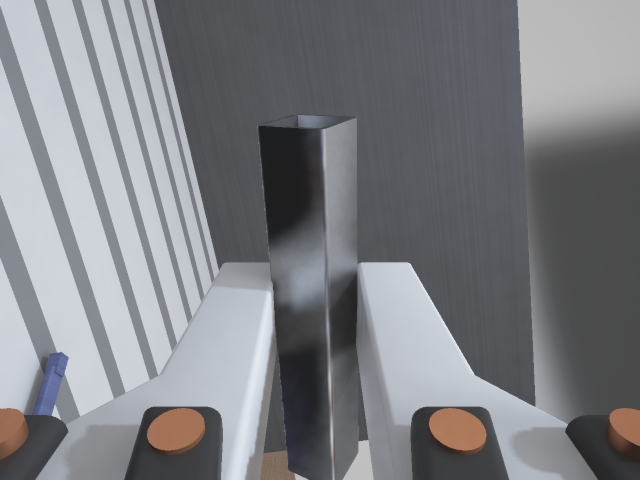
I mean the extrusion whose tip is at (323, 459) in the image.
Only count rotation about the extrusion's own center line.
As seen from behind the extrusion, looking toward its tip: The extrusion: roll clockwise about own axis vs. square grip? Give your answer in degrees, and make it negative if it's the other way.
+29

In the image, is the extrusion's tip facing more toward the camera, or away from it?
Away

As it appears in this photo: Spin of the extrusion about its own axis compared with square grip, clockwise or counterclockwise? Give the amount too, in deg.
Clockwise, 29°

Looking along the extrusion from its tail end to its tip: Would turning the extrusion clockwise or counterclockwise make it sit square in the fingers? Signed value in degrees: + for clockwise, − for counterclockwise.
-29

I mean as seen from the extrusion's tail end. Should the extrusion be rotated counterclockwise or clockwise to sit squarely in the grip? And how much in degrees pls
Counterclockwise, 29°
